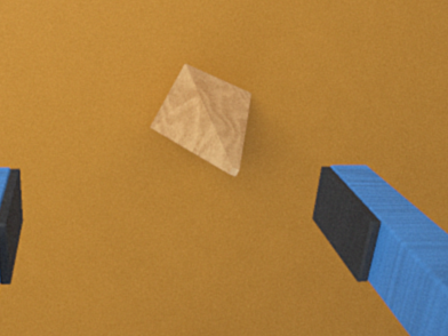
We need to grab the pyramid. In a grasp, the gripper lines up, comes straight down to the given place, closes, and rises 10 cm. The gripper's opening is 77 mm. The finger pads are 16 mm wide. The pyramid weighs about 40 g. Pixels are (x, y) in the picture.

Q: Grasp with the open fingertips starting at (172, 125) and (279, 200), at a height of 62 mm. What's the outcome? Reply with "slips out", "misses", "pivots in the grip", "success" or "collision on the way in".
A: success
